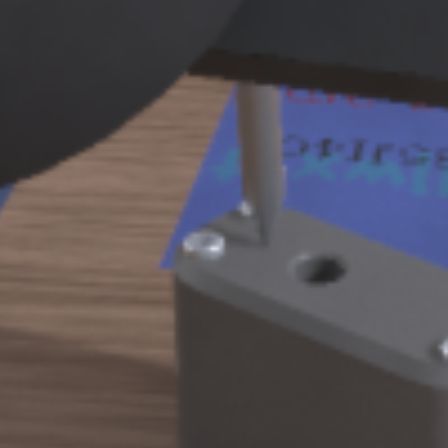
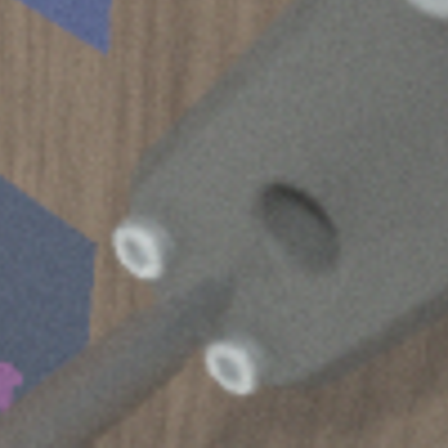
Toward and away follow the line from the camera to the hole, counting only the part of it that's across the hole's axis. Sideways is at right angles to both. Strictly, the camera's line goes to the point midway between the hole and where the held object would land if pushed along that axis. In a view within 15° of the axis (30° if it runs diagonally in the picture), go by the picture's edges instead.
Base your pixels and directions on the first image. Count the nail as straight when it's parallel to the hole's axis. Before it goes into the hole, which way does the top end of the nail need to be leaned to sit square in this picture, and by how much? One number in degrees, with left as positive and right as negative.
-2.7°
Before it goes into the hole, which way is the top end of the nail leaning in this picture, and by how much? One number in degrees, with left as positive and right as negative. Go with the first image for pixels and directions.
2.7°
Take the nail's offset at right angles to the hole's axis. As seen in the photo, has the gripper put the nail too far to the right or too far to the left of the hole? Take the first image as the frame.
It has put it too far to the left.
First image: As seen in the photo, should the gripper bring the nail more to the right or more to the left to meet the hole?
It should bring it more to the right.
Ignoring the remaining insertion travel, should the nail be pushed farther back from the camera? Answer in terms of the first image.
No.
